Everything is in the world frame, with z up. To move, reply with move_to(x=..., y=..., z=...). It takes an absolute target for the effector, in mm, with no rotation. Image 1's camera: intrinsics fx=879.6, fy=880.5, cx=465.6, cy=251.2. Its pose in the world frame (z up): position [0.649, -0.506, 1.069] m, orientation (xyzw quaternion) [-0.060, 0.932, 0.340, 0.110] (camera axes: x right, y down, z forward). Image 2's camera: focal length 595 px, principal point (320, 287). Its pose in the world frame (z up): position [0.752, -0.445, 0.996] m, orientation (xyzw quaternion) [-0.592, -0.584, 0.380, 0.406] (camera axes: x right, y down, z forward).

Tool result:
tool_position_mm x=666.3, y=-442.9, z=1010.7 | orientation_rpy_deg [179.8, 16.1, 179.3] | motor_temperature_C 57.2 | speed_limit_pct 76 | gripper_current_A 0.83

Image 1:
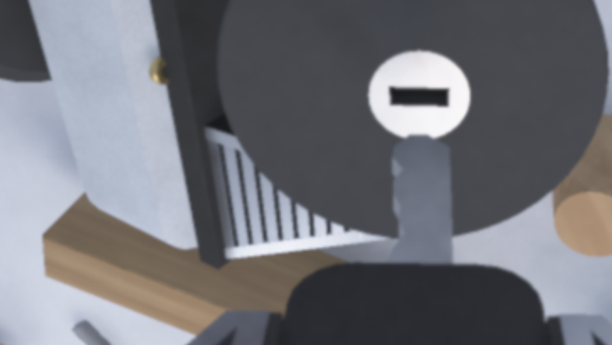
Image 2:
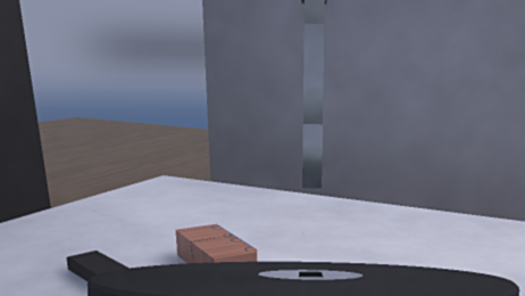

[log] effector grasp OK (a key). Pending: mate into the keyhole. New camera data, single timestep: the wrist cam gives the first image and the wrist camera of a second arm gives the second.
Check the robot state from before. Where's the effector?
x=666.3, y=-442.9, z=1010.7
